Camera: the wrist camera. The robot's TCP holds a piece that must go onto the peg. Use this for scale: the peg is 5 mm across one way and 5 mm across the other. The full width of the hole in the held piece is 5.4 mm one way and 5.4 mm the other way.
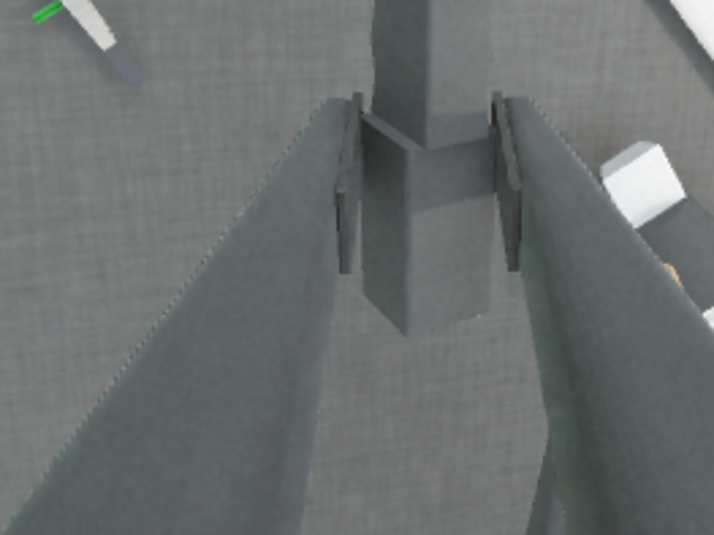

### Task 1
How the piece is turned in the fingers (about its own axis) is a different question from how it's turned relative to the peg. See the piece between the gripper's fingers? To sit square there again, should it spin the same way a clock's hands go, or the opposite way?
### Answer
It should spin the same way as a clock's hands, by 30°.

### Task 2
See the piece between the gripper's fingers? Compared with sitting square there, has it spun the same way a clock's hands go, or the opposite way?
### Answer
It has spun the opposite way to a clock's hands, by 30°.

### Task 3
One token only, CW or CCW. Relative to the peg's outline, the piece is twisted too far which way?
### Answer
CCW

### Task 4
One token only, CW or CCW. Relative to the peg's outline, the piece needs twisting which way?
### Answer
CW

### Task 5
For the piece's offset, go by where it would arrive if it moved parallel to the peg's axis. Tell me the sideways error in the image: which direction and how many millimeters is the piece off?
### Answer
Left, 26 mm

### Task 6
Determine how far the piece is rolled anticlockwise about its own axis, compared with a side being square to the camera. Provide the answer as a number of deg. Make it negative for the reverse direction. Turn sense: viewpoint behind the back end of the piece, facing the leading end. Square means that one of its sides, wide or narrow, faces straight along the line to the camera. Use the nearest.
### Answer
31

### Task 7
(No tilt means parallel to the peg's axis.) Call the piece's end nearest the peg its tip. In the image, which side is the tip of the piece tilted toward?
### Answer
Left

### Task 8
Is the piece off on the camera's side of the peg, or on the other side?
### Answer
the camera's side

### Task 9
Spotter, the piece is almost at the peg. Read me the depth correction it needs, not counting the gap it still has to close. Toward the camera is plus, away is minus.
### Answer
-11 mm

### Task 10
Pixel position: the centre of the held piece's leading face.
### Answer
[425, 303]

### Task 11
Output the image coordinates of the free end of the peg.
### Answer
[657, 269]

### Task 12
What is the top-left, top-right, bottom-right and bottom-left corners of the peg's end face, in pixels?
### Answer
[643, 263], [666, 263], [672, 275], [648, 275]

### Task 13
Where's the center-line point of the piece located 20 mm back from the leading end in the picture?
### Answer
[428, 138]

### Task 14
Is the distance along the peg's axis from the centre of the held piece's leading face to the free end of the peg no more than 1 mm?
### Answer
Yes

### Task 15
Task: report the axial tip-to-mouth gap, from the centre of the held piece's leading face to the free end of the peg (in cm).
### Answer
0.1
